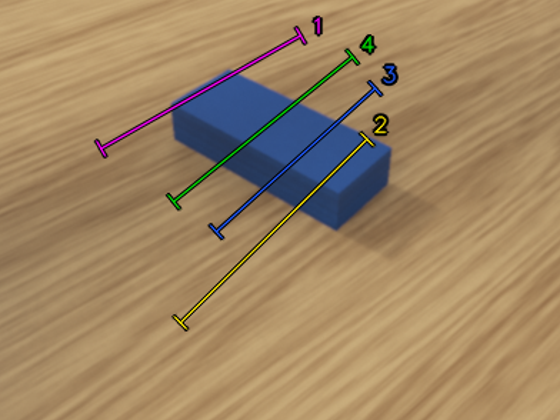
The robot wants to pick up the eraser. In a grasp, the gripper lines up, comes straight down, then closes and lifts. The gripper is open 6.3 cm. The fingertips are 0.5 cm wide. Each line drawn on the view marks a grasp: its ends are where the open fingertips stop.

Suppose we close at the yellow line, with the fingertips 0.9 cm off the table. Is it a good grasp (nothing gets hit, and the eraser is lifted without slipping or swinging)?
No.
